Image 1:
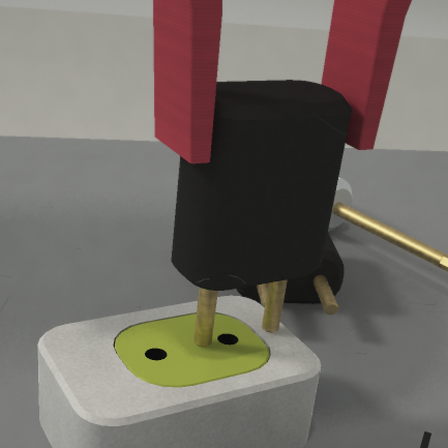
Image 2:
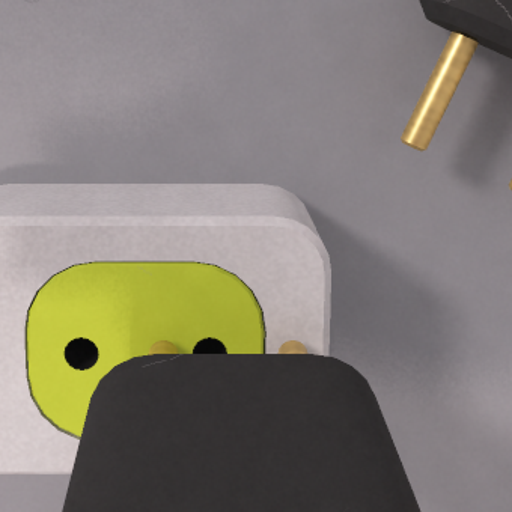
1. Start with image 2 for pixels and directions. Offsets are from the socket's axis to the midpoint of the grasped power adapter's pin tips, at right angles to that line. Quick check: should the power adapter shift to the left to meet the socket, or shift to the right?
It should shift to the left.
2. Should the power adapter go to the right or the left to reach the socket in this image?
The left
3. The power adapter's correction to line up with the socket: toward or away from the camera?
Away
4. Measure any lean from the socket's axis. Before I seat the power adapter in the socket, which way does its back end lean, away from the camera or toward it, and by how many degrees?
Away from the camera, by 2 degrees.
